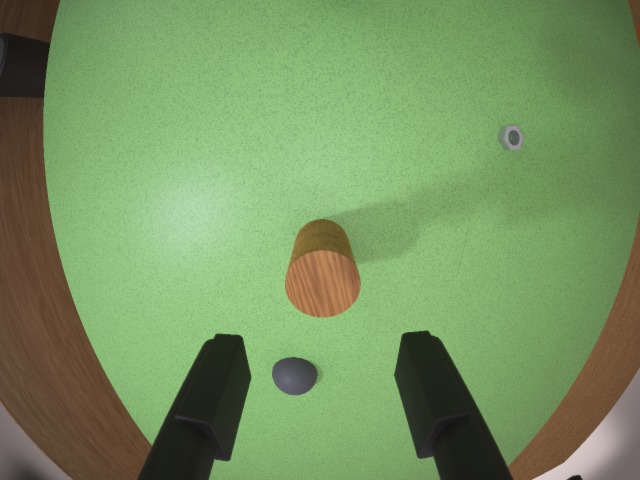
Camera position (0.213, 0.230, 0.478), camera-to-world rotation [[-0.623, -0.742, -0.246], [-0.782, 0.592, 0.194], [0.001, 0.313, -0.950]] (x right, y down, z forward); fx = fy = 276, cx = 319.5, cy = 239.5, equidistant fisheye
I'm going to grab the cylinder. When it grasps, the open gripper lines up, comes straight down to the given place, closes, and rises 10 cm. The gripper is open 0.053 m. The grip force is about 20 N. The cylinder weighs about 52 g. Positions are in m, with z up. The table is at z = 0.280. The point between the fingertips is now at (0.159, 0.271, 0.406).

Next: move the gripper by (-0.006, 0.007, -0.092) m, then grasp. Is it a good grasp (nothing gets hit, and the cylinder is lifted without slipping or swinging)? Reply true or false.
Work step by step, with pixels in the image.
Open fingertips: (278, 271) and (359, 270)
Their height above the table: 0.033 m
Way in: clear.
The fingers overlap it by 0.033 m from their tips.
Width at the pads: 0.040 m
Once gripped, the pads press on it head-on.
Weight: about 52 g
Center of mass: (322, 262), 0.007 m horizontally from the middle of where it's gripped
The pads can hold that.
Answer: true

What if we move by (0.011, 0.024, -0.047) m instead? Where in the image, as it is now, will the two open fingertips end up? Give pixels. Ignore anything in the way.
(221, 304) and (323, 305)

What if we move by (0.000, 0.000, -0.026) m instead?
(260, 318) and (383, 316)

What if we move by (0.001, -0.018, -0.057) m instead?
(296, 265) and (398, 263)

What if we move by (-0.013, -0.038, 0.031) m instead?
(371, 406) and (543, 370)

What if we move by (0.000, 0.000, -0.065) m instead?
(273, 278) and (369, 277)

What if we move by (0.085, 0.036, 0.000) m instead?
(56, 239) and (148, 236)

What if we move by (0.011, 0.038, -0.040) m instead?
(202, 323) and (302, 326)

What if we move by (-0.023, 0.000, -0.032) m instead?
(297, 342) and (405, 338)
